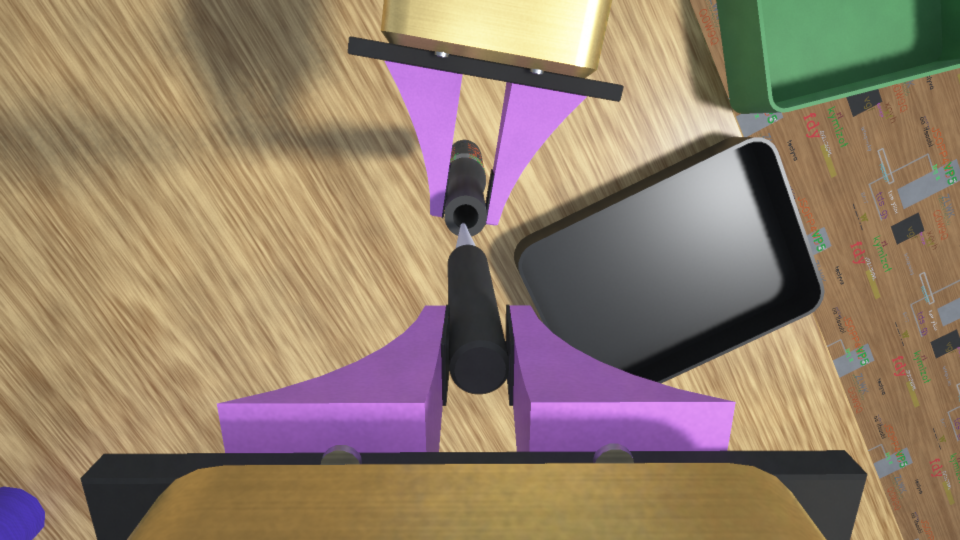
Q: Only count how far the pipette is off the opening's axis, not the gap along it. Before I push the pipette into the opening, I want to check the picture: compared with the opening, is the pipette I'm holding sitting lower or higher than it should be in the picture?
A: lower
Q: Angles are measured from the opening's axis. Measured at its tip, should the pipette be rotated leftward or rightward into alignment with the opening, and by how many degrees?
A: Rightward, 2°
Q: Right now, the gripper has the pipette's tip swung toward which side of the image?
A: Left
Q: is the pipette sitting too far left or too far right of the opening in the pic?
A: too far left
